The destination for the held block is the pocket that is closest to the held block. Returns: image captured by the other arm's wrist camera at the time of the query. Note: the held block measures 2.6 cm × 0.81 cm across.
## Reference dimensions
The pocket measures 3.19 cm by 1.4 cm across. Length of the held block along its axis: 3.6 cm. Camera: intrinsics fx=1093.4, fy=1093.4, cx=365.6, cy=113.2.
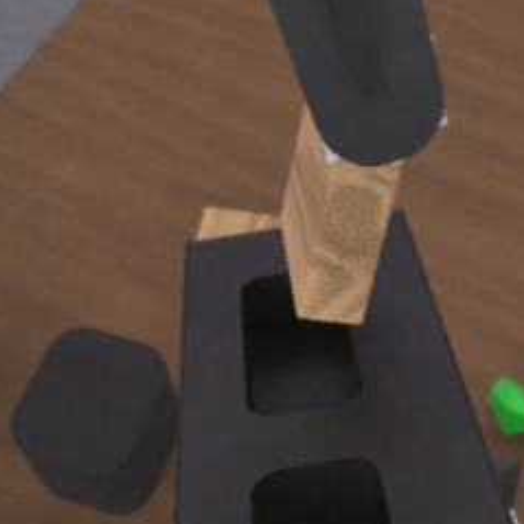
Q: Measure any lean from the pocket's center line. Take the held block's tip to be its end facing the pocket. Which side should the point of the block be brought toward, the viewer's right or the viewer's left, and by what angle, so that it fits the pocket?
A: The viewer's right, 19°

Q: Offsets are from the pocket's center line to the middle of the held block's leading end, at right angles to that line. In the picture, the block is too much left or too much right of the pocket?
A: Too much right

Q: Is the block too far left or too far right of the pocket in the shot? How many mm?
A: Right, 4 mm

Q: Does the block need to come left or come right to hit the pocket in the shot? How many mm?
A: Left, 4 mm

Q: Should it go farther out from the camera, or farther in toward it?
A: Farther in toward the camera, 2 mm.

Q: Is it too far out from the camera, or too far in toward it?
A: Too far out from the camera, 2 mm.

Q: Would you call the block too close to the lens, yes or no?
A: No
